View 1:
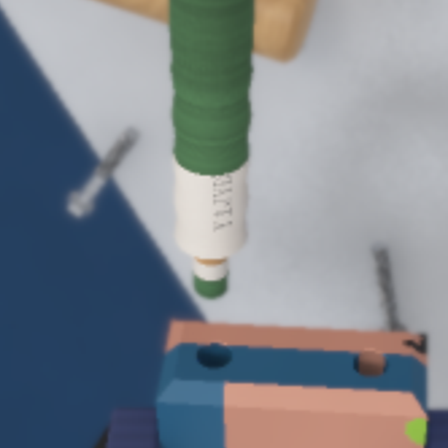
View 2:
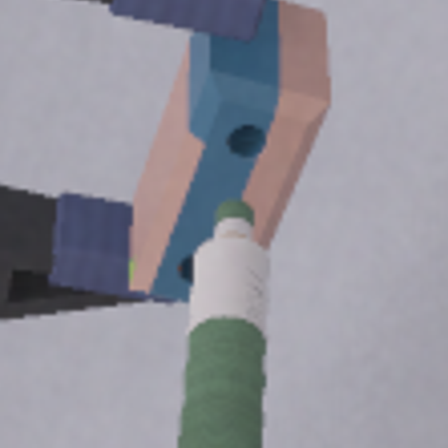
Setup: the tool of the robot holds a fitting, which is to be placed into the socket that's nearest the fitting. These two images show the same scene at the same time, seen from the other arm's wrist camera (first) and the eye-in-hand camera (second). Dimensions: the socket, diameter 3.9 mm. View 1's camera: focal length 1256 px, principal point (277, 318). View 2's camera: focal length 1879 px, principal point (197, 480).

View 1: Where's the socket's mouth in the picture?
(214, 354)
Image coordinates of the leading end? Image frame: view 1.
(211, 287)
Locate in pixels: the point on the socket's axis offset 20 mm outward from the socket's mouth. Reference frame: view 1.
(205, 216)
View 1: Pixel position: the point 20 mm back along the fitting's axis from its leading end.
(211, 135)
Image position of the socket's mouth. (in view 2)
(247, 142)
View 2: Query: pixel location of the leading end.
(235, 212)
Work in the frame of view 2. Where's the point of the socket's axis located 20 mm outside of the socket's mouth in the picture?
(249, 271)
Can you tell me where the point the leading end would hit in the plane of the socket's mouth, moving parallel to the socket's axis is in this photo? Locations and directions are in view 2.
(234, 141)
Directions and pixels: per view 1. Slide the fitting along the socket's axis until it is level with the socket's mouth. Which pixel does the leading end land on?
(215, 363)
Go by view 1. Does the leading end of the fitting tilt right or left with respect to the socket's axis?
left
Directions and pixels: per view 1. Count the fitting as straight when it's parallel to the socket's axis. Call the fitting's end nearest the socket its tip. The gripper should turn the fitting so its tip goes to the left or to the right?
So the tip goes to the right.
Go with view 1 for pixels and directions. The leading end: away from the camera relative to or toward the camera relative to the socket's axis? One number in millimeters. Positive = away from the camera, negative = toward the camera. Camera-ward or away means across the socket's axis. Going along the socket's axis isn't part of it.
-1
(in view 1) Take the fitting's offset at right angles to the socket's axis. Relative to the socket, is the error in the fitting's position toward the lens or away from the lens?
Toward the lens
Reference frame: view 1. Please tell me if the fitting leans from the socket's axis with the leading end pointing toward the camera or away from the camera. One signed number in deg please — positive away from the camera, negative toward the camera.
2.2
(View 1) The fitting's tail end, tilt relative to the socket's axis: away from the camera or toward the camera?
toward
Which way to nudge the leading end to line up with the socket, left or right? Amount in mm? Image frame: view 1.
0 mm
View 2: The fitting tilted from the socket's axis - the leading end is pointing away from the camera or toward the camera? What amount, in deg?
2.2° toward
